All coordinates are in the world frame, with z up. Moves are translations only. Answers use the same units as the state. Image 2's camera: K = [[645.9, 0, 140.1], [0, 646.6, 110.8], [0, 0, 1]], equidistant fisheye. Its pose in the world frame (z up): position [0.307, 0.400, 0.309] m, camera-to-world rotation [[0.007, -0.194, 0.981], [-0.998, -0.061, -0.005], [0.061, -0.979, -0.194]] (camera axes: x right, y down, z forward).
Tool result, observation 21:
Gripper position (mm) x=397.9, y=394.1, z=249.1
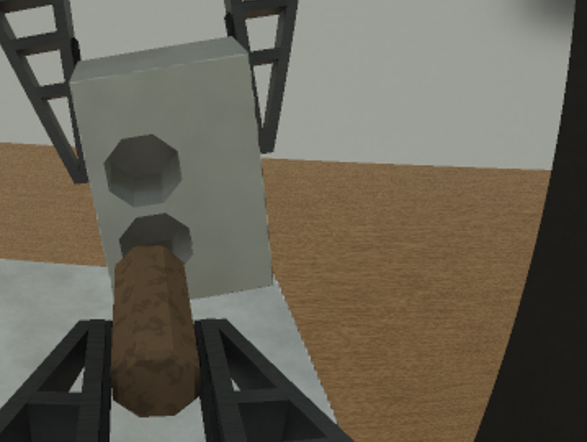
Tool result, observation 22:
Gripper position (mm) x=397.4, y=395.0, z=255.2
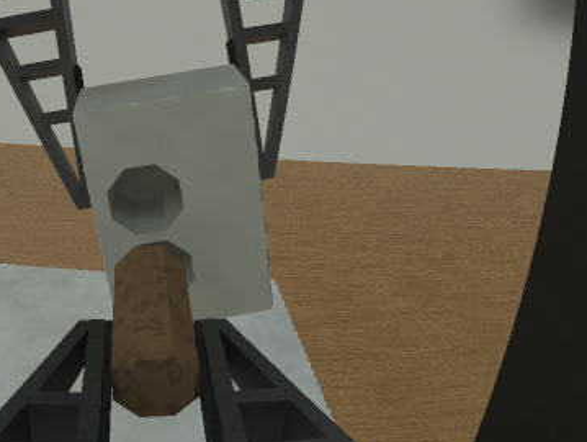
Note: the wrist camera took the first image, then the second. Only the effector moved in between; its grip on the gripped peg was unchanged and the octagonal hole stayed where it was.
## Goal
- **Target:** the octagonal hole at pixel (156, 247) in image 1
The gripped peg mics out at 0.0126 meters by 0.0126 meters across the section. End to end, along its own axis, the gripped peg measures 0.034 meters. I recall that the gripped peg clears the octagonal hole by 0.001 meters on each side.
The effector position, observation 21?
x=397.9, y=394.1, z=249.1

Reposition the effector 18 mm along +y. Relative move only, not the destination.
x=0.0, y=18.0, z=0.0
